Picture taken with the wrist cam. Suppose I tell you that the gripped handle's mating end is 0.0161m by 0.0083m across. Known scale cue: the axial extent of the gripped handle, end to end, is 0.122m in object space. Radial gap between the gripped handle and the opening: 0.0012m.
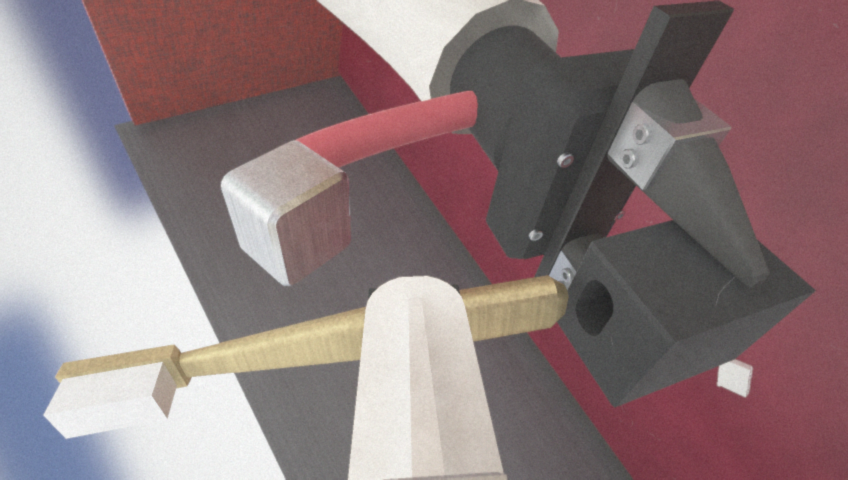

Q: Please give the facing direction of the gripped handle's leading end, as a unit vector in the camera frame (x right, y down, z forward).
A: [0.98, -0.15, 0.13]

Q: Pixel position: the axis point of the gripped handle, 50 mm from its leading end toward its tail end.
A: (376, 331)

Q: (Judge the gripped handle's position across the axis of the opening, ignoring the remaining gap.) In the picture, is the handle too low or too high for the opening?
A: It's too high in the picture.

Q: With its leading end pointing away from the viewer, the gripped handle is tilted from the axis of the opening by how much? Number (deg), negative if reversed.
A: -8

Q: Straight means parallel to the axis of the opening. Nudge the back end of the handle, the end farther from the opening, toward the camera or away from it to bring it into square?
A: Toward the camera

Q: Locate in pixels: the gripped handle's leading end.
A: (562, 299)

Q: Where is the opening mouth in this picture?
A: (593, 308)

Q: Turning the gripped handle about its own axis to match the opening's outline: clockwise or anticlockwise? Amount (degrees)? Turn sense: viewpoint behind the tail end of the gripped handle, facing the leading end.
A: clockwise, 12 degrees

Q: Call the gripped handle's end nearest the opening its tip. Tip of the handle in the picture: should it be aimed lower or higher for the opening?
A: higher

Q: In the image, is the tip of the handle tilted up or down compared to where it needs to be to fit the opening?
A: down

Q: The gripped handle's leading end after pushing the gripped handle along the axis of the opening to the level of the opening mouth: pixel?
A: (582, 293)

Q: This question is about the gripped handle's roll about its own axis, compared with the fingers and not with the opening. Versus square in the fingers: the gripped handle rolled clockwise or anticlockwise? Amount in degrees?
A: 0 degrees

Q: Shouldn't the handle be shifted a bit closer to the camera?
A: Yes

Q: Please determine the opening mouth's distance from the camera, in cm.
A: 12.8 cm

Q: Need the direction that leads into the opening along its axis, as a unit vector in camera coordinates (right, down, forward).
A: [0.93, -0.22, 0.29]
